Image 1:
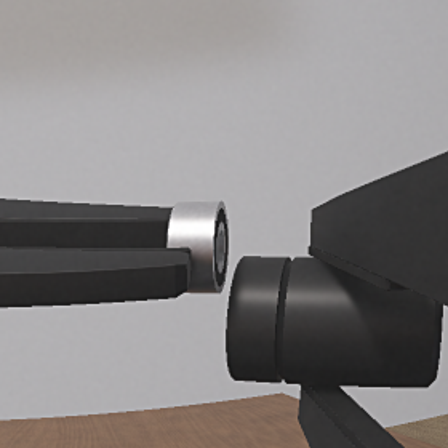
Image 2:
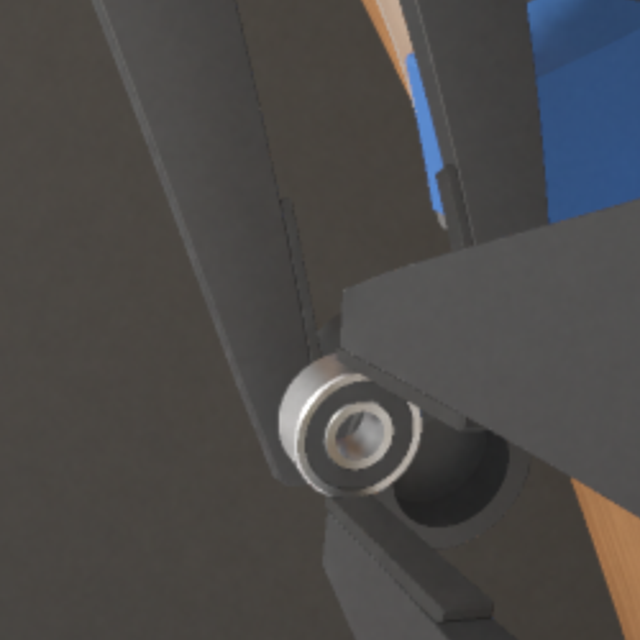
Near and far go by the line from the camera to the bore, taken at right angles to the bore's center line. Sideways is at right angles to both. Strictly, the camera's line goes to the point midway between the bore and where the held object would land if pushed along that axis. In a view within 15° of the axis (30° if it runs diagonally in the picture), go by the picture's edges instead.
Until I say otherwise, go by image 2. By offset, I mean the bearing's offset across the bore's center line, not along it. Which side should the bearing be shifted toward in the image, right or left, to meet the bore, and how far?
Right, 7 mm
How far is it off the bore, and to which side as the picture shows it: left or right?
7 mm to the left
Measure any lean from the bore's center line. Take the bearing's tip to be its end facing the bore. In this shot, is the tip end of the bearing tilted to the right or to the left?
It's tilted to the left.
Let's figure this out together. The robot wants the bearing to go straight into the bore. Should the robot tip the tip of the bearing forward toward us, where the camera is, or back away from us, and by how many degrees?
Forward toward us, 2.5 degrees.
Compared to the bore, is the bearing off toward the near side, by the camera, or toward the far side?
Toward the near side, 18 mm.
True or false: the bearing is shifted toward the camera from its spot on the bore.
True
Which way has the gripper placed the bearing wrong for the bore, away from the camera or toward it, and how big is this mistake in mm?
Toward the camera, 18 mm.
